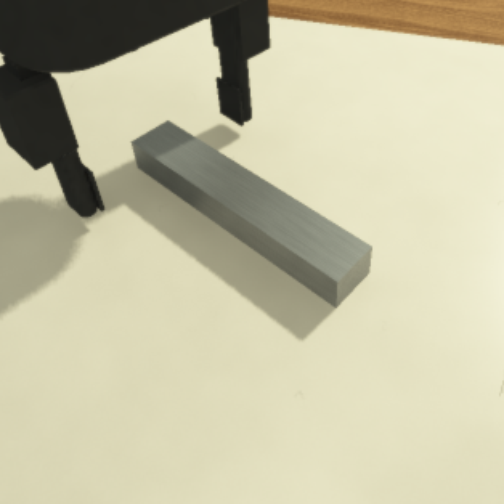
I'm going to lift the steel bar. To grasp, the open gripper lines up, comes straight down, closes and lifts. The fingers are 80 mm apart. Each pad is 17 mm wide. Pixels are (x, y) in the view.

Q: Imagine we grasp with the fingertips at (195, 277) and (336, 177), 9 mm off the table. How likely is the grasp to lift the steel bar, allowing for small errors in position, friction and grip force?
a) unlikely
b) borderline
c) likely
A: c
